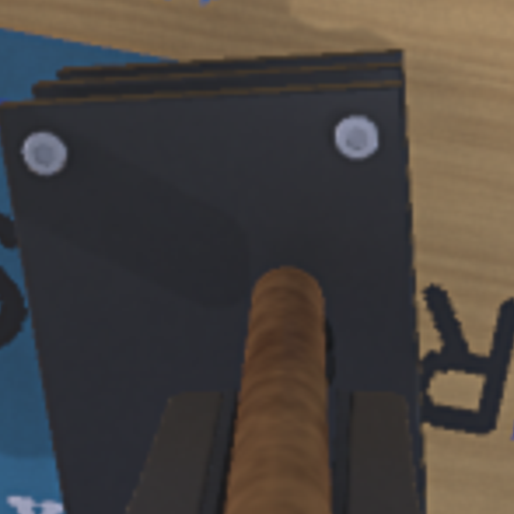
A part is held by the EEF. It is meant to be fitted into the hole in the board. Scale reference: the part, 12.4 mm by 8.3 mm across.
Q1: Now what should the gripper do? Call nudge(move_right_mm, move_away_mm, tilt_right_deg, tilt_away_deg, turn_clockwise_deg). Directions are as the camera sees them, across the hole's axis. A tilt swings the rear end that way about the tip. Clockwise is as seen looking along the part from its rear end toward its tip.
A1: nudge(2.4, 6.6, -4, 1, -3)

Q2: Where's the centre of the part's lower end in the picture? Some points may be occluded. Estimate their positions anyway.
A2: (288, 316)

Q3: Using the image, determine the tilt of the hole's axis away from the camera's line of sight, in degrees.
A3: 20 degrees

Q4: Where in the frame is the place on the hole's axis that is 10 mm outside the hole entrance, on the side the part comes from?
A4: (293, 381)

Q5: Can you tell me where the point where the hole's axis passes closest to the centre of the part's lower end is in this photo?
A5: (295, 371)

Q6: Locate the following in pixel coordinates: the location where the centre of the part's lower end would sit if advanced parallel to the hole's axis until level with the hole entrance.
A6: (293, 298)

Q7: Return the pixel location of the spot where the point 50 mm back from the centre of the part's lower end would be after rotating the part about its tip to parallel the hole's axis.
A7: (235, 504)
